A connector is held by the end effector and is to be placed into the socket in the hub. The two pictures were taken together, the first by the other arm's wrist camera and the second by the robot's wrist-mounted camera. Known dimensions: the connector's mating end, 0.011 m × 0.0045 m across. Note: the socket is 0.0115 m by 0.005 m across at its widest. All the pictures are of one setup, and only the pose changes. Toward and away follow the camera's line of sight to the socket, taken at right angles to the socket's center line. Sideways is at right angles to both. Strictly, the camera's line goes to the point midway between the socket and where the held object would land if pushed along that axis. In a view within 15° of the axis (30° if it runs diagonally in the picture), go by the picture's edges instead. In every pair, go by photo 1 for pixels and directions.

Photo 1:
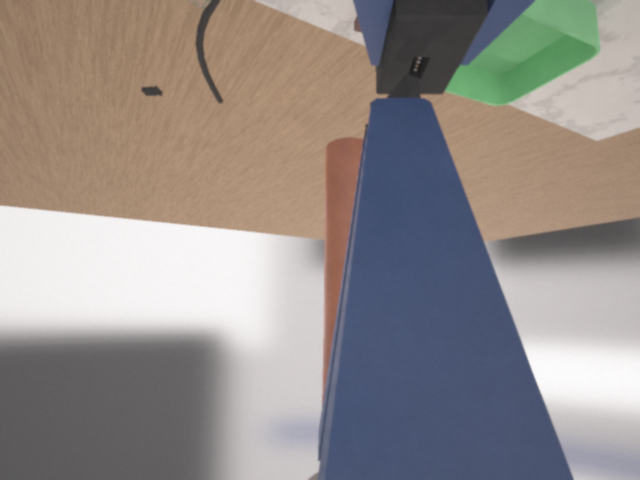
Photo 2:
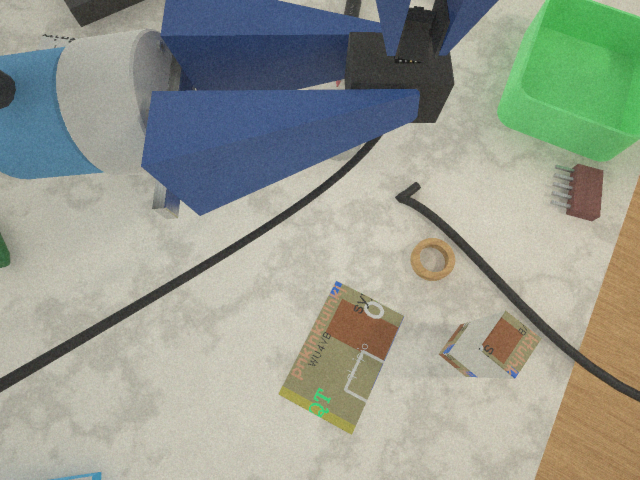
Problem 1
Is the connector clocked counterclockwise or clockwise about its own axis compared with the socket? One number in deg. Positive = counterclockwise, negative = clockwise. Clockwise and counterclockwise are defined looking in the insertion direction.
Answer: -25
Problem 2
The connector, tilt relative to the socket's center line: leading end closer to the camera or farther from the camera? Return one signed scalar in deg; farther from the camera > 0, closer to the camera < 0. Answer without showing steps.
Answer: 14
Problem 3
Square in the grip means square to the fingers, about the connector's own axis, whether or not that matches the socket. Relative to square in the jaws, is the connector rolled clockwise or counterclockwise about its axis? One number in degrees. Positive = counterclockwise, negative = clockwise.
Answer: -25
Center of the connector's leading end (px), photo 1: (401, 87)

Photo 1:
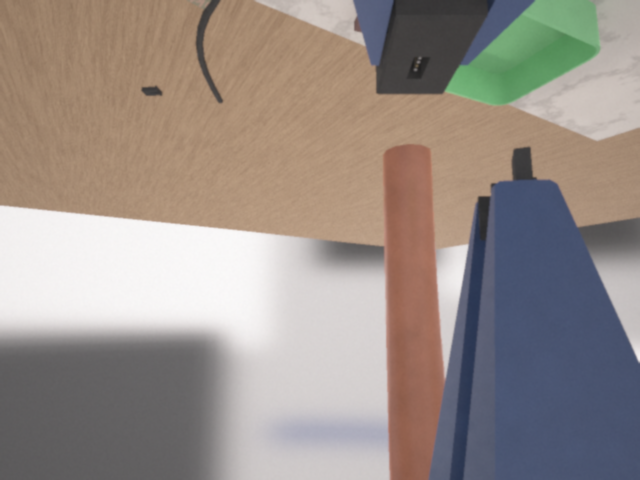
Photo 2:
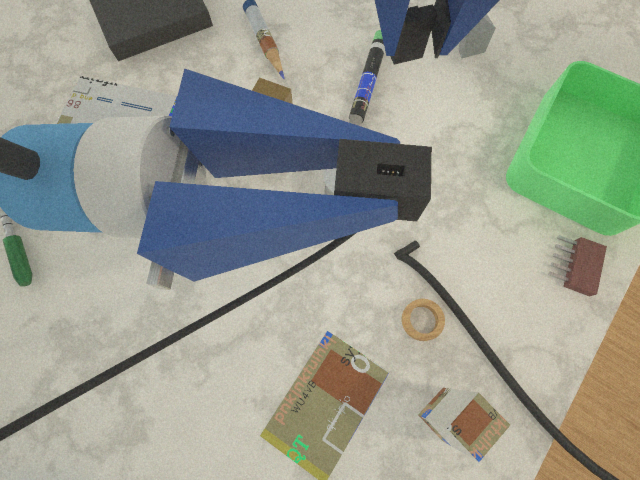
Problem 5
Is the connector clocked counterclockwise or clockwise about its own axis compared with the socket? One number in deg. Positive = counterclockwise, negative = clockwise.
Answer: 22
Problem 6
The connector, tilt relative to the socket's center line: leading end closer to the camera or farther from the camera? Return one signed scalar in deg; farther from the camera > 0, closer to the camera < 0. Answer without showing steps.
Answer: 0
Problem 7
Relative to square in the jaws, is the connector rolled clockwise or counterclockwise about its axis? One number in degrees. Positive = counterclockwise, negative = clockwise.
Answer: 16
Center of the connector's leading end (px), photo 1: (520, 153)

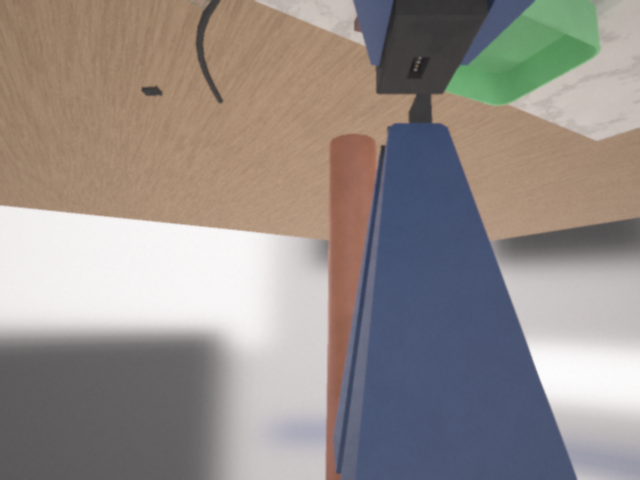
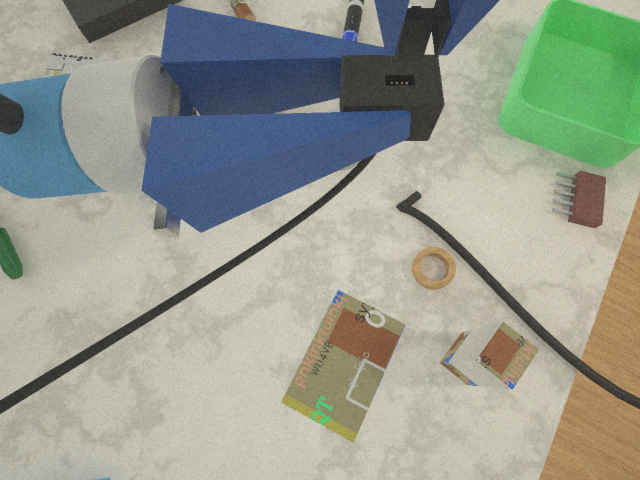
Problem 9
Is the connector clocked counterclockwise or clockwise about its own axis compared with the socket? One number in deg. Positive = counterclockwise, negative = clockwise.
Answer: 0
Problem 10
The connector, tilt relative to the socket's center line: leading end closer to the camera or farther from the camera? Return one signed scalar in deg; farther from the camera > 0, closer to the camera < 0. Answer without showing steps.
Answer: 0
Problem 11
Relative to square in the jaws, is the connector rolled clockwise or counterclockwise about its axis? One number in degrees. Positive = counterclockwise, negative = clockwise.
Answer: 0
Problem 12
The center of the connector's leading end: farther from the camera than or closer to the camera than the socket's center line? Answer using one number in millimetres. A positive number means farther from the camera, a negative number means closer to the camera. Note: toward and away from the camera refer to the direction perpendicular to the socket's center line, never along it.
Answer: 0.0
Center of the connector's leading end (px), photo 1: (419, 103)

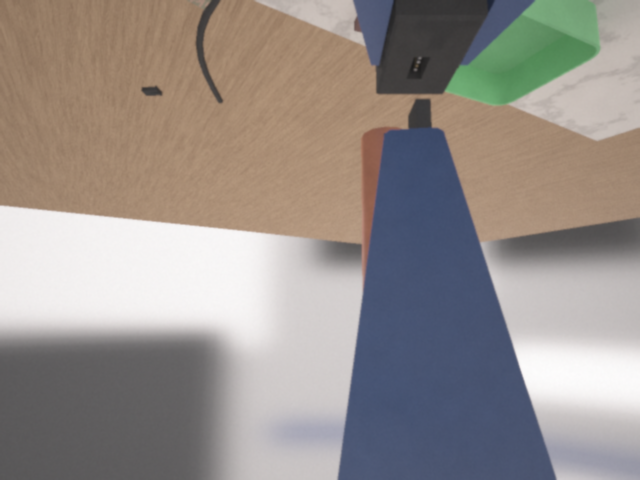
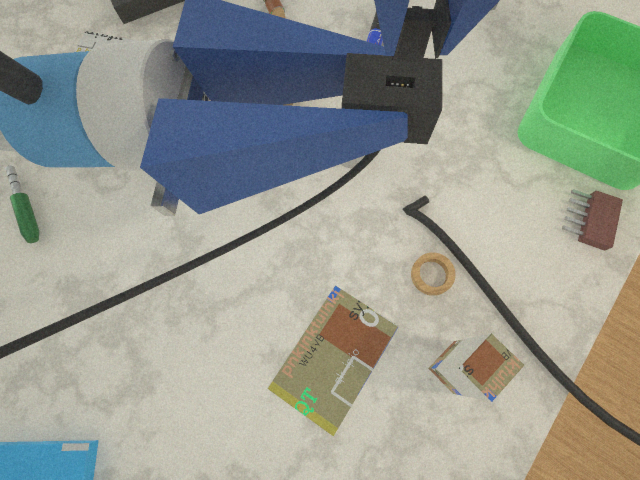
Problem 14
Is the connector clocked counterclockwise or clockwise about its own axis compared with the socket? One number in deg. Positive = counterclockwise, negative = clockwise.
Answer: 0
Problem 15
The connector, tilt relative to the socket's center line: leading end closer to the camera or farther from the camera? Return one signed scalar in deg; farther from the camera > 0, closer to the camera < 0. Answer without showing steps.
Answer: 0
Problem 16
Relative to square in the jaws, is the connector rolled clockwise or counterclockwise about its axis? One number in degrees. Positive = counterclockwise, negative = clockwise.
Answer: -6
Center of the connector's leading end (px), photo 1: (418, 107)

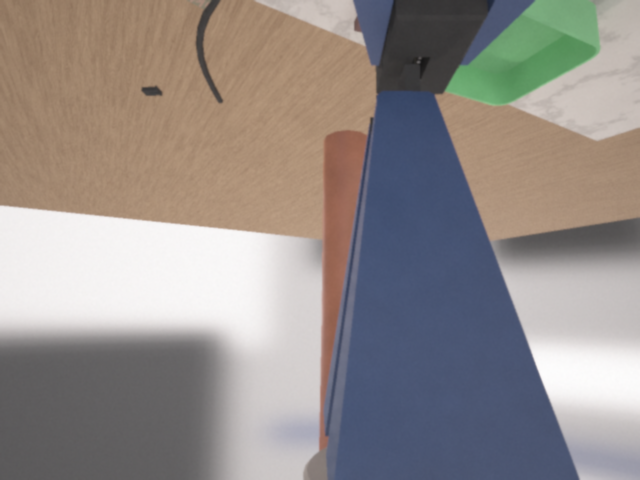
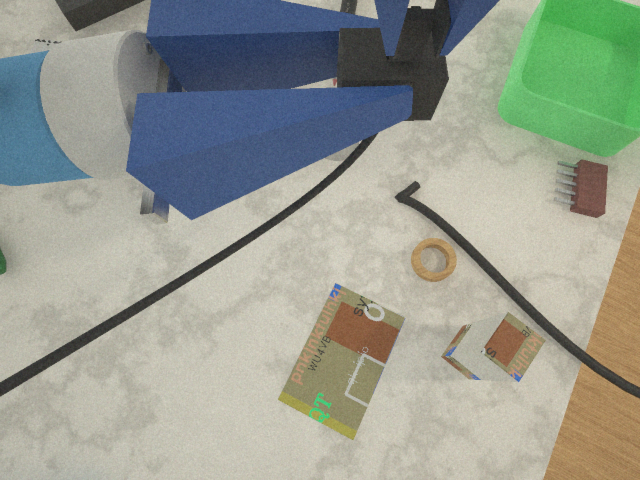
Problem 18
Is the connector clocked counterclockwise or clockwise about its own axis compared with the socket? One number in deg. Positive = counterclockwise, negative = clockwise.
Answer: -1
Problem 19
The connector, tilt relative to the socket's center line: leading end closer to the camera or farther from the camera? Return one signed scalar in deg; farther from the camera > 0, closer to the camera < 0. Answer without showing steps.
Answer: -2
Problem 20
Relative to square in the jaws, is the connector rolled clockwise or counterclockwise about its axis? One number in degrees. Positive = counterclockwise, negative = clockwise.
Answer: 0
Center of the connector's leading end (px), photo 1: (408, 73)

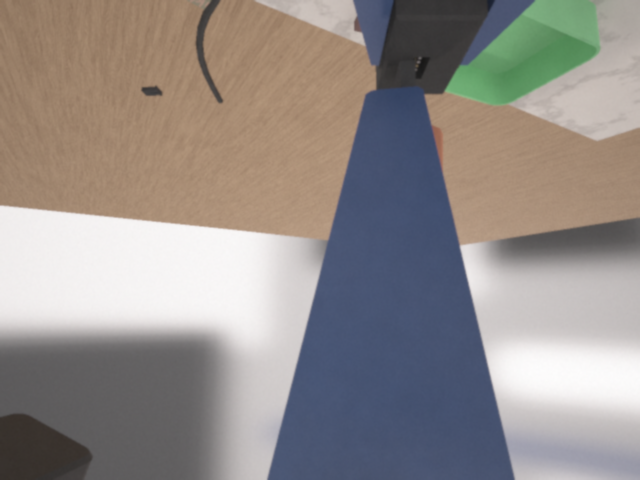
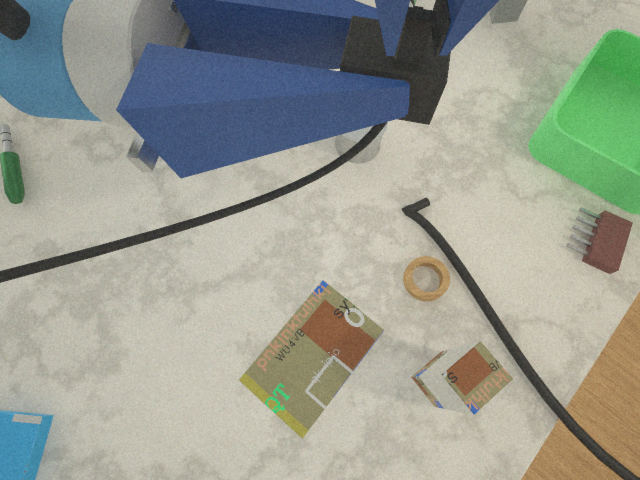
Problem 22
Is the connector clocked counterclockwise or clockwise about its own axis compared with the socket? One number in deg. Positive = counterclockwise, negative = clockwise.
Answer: 1
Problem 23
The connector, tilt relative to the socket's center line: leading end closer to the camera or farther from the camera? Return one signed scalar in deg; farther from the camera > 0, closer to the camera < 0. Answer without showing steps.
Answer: -1
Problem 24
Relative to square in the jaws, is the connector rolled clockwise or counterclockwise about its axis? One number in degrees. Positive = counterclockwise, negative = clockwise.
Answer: -11
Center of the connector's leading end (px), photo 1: (404, 69)
